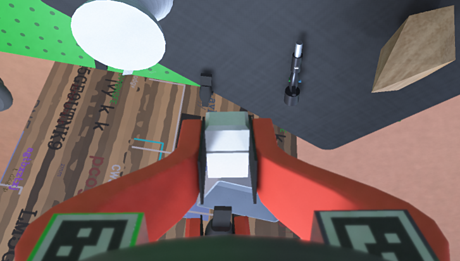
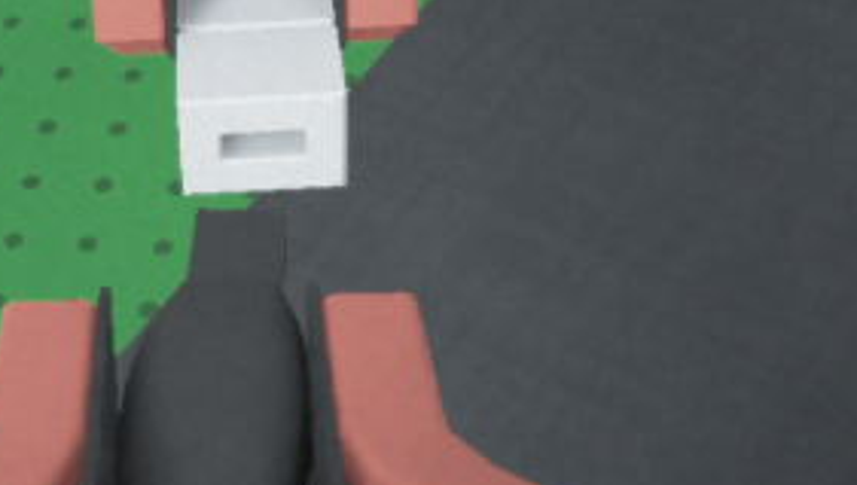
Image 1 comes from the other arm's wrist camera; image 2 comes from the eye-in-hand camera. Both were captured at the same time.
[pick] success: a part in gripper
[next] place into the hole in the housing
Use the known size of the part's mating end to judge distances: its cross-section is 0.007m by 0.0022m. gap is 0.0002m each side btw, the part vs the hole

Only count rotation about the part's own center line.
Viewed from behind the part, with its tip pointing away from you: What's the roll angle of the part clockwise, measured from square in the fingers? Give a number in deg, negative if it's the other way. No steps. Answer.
0

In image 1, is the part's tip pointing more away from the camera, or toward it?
toward
